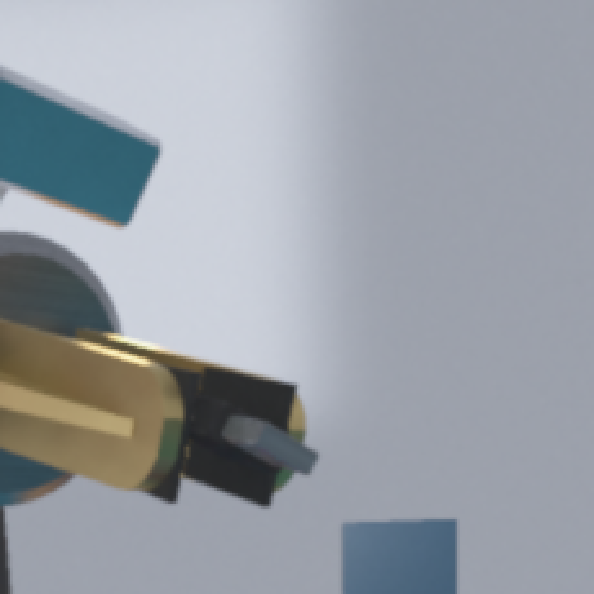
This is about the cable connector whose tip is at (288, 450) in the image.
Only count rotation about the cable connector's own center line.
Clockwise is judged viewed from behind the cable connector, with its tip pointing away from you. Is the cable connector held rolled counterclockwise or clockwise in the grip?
counterclockwise

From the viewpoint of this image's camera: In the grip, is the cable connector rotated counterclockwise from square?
no

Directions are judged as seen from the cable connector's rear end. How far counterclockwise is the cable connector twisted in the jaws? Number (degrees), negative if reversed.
19
